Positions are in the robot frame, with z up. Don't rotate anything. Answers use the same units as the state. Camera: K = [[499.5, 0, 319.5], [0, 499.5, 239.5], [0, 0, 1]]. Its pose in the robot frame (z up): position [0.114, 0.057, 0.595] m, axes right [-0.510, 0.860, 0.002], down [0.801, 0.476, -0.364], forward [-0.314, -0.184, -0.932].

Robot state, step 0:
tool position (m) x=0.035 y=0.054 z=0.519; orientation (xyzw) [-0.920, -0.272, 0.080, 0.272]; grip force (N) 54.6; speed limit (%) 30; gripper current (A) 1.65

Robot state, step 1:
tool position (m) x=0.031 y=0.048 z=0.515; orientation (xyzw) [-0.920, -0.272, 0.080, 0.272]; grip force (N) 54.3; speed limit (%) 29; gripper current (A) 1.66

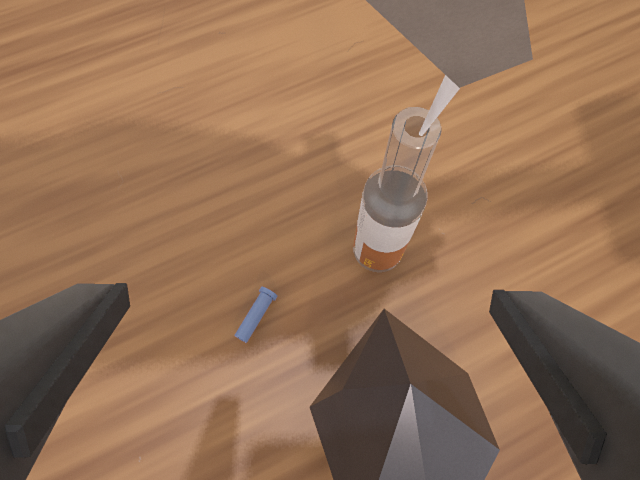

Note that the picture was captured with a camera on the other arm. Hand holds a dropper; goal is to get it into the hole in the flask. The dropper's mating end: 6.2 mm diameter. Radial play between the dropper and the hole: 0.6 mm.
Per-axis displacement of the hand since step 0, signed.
x=-0.004 y=-0.006 z=-0.004

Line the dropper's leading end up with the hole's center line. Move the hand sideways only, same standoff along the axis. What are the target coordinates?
x=0.027 y=0.046 z=0.515
